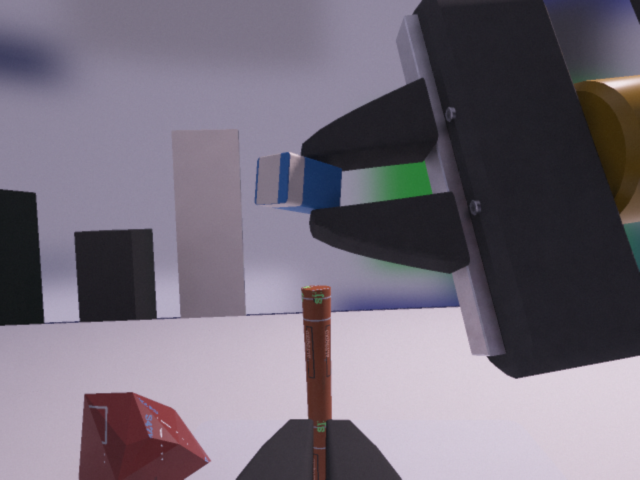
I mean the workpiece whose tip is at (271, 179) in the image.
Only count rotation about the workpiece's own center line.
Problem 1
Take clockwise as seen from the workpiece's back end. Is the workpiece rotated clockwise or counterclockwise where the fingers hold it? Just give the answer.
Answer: counterclockwise
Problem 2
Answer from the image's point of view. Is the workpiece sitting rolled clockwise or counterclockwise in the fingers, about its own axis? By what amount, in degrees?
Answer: clockwise, 17°
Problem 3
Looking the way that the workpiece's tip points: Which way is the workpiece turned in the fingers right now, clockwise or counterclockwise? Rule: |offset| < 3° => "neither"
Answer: counterclockwise
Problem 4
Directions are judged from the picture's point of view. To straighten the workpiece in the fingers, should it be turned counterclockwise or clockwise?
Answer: counterclockwise
